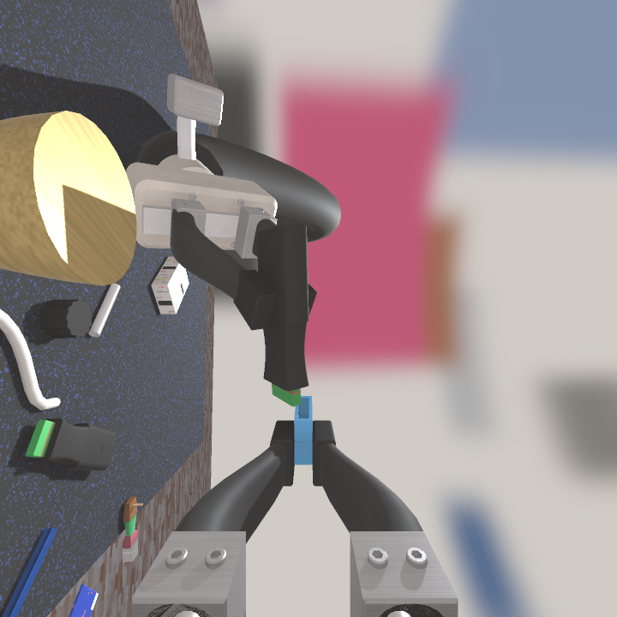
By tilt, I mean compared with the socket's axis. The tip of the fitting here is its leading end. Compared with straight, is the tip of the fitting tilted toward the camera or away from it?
The tip is tilted 4° toward the camera.

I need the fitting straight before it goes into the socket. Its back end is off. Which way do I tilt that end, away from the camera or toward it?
Toward the camera.

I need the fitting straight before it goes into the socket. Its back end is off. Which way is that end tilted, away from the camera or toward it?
Away from the camera.

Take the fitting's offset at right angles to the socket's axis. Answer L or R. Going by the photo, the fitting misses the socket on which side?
L

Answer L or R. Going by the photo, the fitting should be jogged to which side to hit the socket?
R

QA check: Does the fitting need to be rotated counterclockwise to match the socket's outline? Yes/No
No

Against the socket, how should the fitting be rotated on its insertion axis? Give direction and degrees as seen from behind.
Clockwise 36°

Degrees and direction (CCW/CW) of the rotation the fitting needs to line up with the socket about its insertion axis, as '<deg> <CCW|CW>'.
36 CW

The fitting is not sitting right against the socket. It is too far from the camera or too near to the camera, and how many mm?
Too far from the camera, by 4 mm.

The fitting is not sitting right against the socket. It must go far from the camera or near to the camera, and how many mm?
Near to the camera, by 4 mm.

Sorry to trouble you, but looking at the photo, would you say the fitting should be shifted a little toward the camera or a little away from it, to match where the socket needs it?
toward
